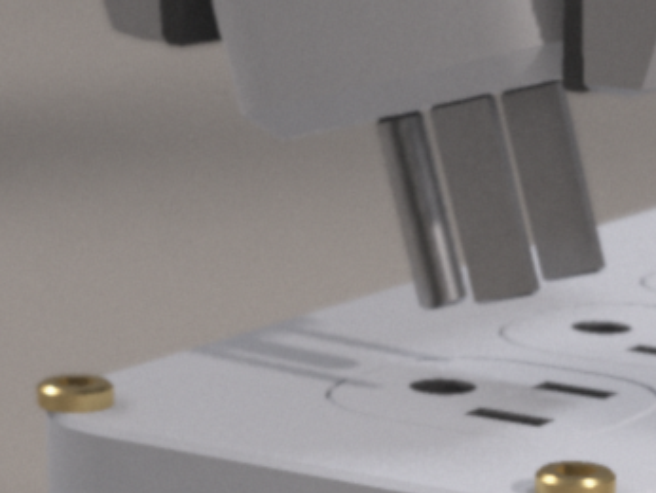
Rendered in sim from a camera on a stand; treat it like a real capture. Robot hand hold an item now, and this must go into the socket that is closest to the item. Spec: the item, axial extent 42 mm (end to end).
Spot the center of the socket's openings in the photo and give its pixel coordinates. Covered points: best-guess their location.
(495, 395)

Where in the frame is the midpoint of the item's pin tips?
(496, 296)

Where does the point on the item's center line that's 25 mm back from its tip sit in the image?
(433, 29)

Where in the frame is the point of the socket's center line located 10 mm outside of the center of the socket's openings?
(497, 292)

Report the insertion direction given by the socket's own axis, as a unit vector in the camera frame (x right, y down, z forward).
[-0.05, 0.94, 0.34]

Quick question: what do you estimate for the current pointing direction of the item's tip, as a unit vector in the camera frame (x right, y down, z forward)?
[0.21, 0.95, 0.22]

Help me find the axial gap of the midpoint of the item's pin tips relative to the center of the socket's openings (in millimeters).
9.6 mm

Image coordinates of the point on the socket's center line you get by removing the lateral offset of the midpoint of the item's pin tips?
(497, 296)

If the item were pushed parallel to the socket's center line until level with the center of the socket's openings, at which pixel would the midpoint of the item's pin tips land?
(494, 395)

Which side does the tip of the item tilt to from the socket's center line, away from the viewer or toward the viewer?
toward

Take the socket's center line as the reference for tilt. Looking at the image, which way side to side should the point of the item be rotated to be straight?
Left
